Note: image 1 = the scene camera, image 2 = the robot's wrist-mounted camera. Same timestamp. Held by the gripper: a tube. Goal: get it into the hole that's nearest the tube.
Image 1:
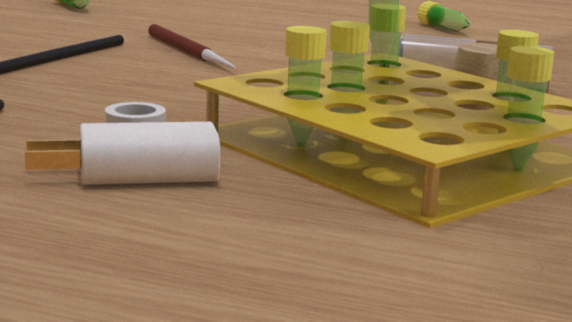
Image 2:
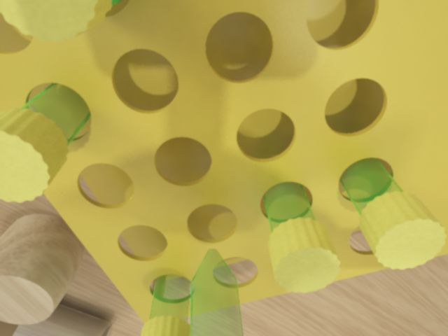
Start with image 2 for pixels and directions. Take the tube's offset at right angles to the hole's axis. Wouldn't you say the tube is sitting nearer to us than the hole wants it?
No

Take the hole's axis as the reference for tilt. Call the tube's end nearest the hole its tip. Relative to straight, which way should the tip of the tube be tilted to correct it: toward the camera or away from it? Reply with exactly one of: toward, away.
away

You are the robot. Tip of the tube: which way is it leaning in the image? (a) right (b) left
b
